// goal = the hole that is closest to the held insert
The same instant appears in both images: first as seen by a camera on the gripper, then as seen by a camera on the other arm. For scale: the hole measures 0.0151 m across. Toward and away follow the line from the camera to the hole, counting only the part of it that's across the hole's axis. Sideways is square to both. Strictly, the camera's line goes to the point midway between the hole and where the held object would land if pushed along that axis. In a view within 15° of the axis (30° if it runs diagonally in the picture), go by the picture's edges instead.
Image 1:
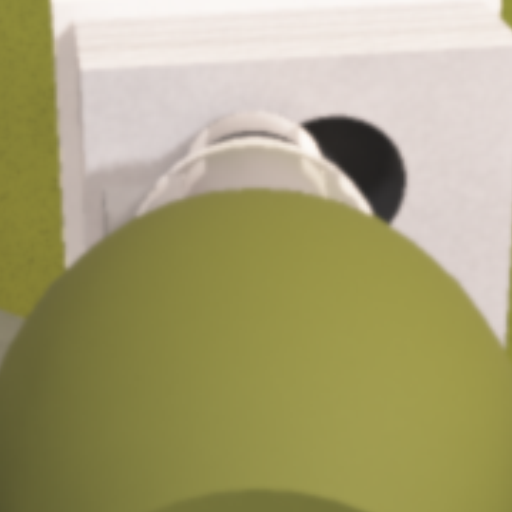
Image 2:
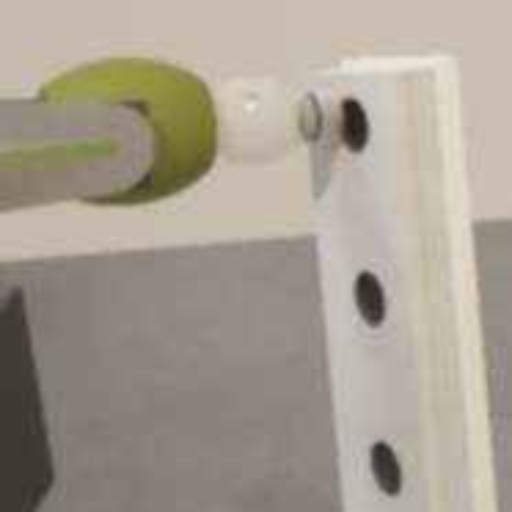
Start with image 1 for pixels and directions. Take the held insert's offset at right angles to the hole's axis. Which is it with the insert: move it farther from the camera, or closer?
Move it farther from the camera, 5.0 mm.
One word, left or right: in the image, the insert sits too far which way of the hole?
left
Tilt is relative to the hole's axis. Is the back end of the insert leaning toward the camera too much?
Yes
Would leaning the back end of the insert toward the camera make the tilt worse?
Yes
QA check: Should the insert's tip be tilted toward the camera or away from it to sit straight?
The tip should be tilted 6° toward the camera.
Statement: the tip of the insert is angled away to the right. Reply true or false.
true
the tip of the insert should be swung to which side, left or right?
left
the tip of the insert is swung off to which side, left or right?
right
